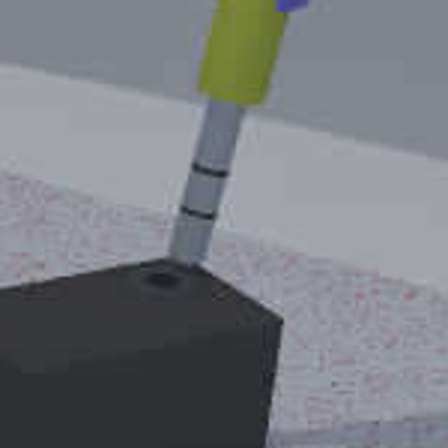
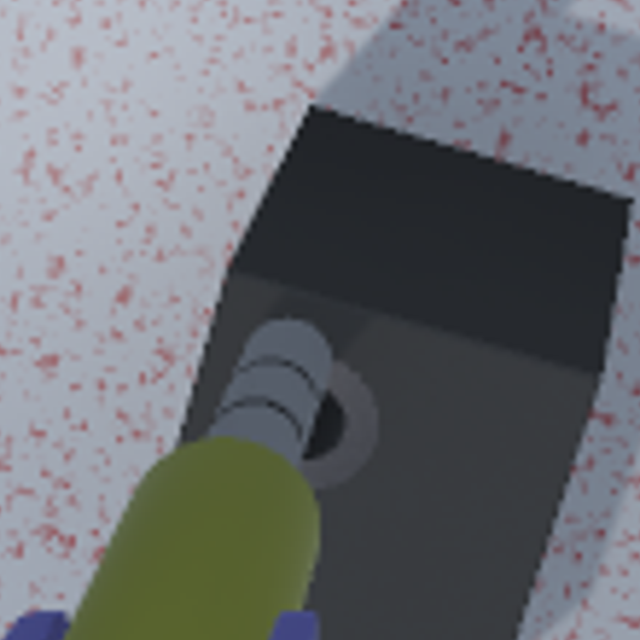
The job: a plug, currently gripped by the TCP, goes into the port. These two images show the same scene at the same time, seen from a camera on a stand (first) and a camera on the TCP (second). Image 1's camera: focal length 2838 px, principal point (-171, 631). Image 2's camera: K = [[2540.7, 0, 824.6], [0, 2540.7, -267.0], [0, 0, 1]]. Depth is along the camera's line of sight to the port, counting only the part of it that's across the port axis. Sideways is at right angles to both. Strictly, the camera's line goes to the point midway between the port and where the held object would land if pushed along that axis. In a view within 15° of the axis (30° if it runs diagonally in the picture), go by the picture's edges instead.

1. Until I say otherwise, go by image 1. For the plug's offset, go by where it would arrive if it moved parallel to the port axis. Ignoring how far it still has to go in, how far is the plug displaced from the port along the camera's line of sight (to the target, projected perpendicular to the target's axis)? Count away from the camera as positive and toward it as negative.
+5.3 mm

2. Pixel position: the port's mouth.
(163, 280)

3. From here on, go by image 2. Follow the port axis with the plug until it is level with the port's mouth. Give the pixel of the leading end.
(293, 344)

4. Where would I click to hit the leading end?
(289, 355)

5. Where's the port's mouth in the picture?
(301, 420)

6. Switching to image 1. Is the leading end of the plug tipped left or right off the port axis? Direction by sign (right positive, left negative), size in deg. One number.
-8

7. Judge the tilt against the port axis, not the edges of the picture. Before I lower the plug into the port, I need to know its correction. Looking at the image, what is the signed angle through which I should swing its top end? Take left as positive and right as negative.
8°

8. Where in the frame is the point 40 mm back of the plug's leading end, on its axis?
(246, 33)

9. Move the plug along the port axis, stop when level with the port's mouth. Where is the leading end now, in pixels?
(183, 270)

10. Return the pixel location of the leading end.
(184, 261)

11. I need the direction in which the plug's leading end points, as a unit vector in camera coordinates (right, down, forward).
[-0.20, 0.87, 0.46]

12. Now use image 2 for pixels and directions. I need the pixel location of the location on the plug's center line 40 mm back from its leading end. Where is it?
(194, 604)

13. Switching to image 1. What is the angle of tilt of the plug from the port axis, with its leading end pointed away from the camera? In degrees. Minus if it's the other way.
-4

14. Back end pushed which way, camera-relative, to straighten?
Toward the camera.

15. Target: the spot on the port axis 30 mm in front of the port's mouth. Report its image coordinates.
(183, 110)

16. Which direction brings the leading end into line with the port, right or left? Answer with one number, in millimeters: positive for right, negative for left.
-3.2
